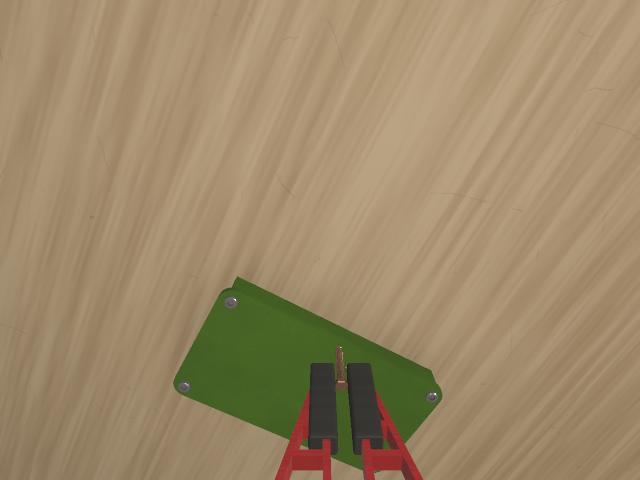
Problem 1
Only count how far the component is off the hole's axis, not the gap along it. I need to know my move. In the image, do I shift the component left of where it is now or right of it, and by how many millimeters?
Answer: Right of it, 3.3 mm
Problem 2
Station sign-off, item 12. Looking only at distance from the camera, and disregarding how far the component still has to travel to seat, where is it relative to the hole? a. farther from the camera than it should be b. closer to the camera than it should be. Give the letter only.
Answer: b
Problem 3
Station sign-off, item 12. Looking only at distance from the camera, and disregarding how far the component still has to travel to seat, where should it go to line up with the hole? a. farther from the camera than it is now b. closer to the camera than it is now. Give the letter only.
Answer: a
